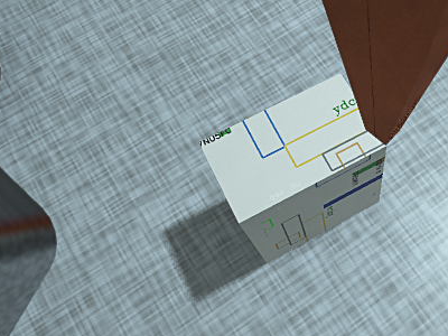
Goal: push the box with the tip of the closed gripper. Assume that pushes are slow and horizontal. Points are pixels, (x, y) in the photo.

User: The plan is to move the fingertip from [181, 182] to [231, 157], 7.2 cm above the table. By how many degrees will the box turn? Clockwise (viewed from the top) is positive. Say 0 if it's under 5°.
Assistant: 7
